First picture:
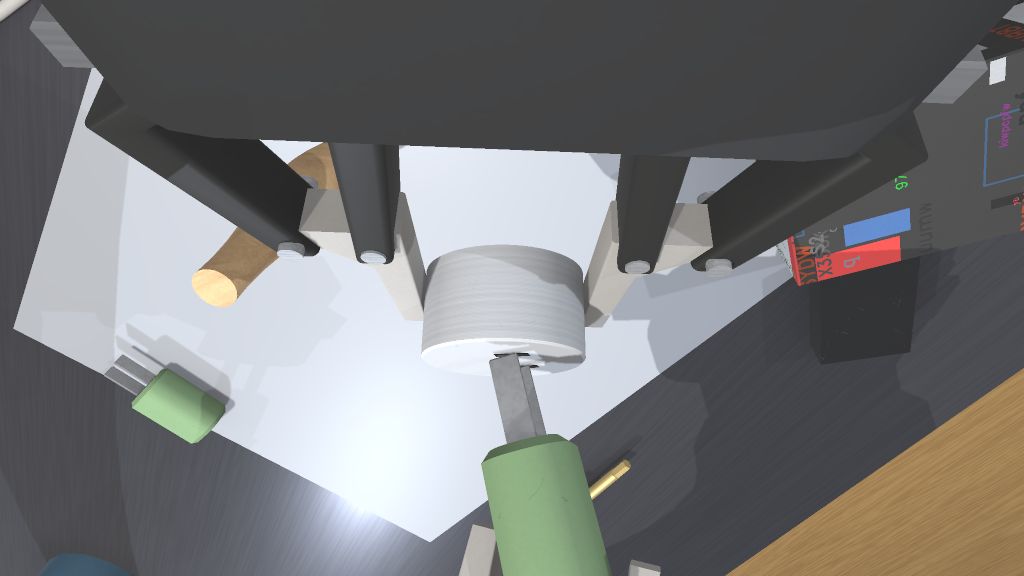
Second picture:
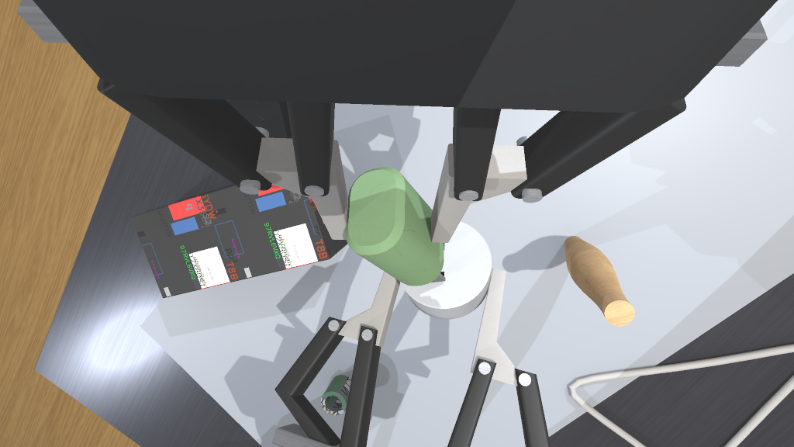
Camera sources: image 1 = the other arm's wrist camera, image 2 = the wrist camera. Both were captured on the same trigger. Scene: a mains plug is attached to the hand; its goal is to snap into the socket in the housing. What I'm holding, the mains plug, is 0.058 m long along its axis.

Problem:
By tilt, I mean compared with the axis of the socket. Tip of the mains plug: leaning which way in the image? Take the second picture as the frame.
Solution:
Right
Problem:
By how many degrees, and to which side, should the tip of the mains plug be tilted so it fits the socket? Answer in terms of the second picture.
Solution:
13.5° to the left
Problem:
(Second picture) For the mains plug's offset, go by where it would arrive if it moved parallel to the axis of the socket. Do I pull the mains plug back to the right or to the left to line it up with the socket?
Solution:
left
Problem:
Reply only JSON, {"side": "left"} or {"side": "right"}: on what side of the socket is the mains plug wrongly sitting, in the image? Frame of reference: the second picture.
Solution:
{"side": "right"}
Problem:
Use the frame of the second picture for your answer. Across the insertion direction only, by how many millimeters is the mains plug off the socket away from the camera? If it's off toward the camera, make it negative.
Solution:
-2.5 mm
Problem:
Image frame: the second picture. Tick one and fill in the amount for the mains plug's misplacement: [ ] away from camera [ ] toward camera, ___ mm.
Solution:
Toward camera, 2.5 mm
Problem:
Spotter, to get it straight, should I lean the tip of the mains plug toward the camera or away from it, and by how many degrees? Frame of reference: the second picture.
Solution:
Away from the camera, 3.6°
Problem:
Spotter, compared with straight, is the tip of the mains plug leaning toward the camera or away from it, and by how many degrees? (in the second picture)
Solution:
Toward the camera, 3.6°
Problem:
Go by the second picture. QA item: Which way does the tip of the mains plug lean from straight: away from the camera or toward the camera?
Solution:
The tip leans 3.6° toward the camera.
